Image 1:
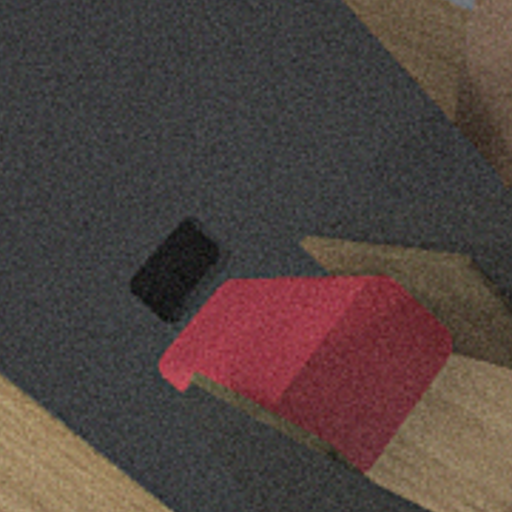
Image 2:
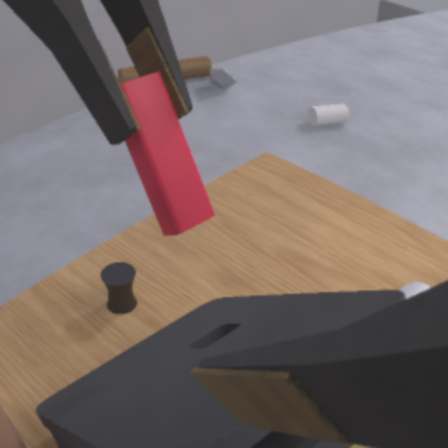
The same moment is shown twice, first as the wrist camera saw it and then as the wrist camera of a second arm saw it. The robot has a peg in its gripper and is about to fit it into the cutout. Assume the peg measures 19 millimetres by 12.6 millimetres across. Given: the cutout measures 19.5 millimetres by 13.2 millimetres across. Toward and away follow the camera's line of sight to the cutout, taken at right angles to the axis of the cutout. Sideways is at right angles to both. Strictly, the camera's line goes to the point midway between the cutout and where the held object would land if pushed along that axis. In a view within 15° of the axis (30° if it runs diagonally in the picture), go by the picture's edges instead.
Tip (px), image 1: (222,344)
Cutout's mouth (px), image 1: (181,270)
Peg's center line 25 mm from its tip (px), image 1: (272,354)
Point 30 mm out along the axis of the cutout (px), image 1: (232,282)
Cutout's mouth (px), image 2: (214,335)
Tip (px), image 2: (189,225)
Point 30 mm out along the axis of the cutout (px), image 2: (182,263)
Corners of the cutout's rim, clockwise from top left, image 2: (185,347), (224,323), (243,323), (204,349)
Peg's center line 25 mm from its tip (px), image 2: (164,163)
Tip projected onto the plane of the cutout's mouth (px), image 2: (232,323)
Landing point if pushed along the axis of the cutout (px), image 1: (152,315)
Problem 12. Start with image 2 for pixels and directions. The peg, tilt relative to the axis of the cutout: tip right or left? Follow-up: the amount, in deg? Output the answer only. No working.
2° left
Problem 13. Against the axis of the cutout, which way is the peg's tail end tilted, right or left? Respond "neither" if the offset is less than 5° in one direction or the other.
neither
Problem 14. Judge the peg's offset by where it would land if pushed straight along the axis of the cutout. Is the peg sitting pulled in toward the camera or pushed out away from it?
Pushed out away from the camera, 6.6 mm.
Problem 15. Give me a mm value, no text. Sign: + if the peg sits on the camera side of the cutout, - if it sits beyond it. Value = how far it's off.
-6.6
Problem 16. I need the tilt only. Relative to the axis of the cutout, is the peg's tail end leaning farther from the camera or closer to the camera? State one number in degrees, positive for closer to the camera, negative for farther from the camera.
6
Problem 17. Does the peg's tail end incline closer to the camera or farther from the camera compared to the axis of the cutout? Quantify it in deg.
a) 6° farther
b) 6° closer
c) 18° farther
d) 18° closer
b
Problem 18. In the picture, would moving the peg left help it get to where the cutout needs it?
Yes
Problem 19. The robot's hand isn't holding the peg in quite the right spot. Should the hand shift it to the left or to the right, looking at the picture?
It should shift it to the left.
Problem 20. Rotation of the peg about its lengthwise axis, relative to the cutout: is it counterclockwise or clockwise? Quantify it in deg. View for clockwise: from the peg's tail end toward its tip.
0°
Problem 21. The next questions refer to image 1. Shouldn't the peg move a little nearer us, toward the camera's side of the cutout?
No
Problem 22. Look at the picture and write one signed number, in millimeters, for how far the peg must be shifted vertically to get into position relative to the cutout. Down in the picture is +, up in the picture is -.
-10.1 mm
